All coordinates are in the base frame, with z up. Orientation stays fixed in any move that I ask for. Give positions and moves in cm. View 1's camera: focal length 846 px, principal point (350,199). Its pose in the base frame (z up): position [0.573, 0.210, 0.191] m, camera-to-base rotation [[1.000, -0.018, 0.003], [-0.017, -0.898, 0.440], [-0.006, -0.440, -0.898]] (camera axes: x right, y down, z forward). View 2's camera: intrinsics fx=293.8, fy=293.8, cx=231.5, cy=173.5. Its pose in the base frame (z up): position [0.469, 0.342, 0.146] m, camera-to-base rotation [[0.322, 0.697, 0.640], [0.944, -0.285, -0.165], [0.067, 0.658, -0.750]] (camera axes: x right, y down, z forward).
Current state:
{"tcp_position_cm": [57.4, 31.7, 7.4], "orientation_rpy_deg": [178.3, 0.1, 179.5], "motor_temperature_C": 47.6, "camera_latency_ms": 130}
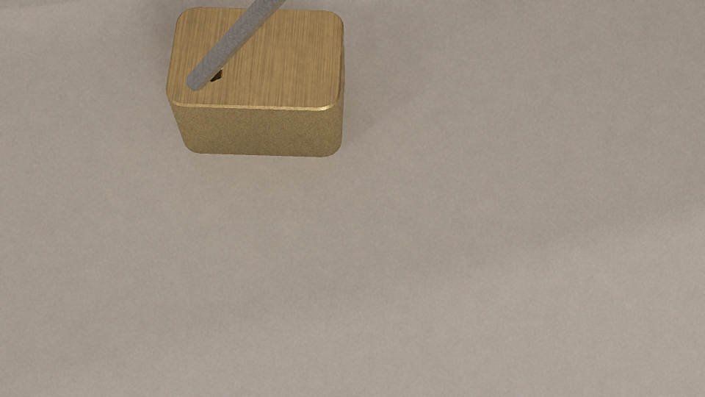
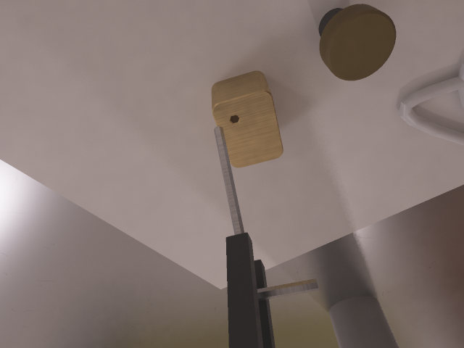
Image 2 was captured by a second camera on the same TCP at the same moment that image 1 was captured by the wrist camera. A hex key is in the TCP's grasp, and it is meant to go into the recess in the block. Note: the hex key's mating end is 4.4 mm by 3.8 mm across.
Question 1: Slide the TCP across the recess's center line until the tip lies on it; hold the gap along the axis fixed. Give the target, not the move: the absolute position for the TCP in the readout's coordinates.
[57.7, 32.5, 7.4]
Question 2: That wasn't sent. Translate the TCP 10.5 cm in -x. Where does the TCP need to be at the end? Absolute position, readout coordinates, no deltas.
[46.9, 31.7, 7.4]
